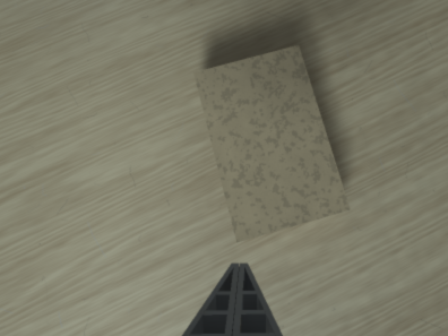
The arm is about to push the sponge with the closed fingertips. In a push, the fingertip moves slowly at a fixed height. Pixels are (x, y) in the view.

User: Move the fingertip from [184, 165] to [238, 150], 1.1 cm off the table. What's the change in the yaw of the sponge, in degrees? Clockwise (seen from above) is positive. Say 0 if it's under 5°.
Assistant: 0
